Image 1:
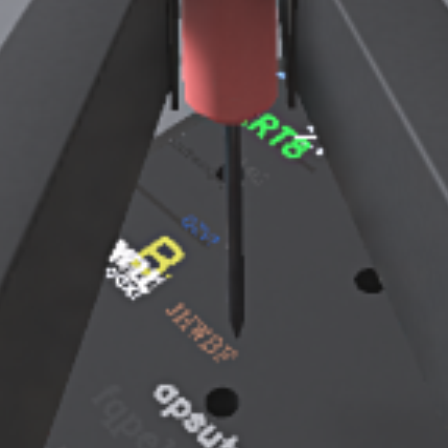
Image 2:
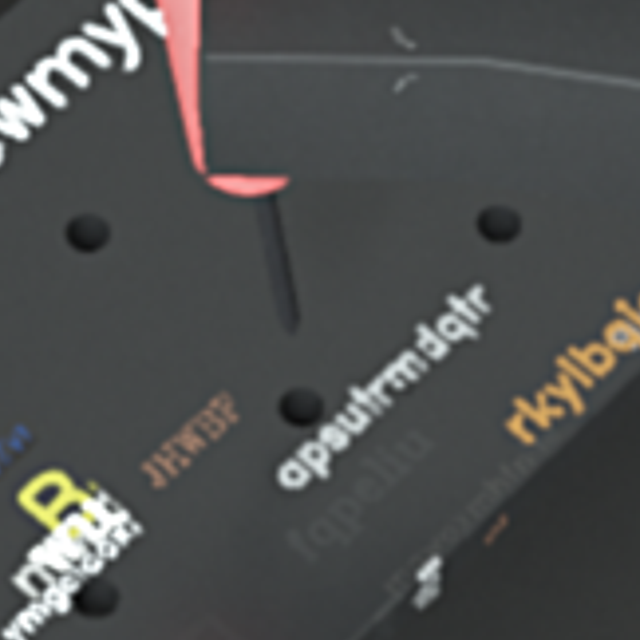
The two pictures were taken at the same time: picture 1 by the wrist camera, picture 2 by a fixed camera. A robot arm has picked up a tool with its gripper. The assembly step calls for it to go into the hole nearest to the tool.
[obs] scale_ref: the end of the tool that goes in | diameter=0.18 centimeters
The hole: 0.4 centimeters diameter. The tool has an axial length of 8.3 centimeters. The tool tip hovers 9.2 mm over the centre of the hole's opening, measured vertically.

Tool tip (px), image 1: [237, 338]
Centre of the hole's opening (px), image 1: [222, 402]
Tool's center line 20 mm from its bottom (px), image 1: [233, 184]
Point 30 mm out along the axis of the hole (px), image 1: [218, 201]
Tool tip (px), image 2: [292, 334]
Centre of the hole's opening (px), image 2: [301, 407]
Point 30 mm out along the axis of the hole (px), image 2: [309, 221]
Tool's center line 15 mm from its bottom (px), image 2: [273, 244]
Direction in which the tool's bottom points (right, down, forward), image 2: [0.16, 0.51, 0.84]
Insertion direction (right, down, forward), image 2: [0.04, 0.53, 0.85]
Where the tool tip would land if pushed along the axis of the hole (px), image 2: [290, 389]
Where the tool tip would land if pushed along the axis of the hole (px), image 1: [237, 396]

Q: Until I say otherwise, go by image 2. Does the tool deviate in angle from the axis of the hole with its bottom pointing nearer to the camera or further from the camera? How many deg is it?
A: 1° further

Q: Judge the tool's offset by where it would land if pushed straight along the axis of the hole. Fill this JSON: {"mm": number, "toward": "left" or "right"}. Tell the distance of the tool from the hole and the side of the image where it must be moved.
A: {"mm": 1.0, "toward": "right"}

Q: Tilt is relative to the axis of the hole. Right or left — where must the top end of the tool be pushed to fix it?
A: It must be pushed to the right.

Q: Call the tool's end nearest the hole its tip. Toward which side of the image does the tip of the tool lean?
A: Right

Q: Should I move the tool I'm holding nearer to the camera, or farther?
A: I should move it nearer.

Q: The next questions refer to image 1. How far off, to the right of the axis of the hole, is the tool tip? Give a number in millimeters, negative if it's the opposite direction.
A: 1.8
